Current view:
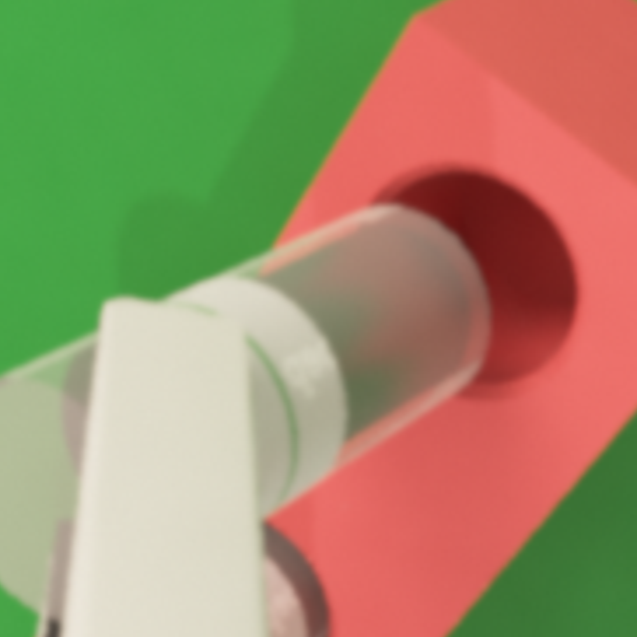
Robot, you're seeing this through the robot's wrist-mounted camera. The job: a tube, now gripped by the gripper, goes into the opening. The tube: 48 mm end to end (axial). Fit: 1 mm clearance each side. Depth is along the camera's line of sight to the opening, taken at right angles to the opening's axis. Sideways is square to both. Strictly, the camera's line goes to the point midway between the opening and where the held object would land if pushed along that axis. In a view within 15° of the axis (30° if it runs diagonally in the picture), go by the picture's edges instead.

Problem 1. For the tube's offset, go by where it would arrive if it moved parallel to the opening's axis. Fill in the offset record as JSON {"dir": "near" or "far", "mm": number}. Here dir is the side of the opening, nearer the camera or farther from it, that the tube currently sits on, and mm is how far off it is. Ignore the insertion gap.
{"dir": "far", "mm": 5.4}

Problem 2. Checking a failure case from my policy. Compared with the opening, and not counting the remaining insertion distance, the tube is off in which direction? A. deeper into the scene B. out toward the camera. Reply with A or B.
A

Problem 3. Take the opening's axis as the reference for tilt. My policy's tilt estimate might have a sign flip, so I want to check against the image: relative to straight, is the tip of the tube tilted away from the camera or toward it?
The tip is tilted toward the camera.

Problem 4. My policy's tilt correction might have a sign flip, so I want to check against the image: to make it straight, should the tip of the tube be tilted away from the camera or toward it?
The tip should be tilted away from the camera.

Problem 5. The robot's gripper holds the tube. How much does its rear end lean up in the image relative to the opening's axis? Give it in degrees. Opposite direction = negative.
6

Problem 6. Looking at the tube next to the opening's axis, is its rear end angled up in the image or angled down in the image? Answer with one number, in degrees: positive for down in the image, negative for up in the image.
-6
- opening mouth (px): [464, 283]
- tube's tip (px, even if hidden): [405, 302]
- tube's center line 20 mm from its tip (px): [277, 373]
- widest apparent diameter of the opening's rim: 229 px
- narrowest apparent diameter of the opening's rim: 194 px
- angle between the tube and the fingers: 38°
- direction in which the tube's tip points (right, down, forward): [0.59, -0.30, 0.75]

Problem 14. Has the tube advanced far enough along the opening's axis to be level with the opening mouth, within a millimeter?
yes
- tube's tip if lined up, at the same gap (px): [460, 287]
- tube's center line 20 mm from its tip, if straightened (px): [296, 388]
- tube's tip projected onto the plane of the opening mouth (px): [409, 298]
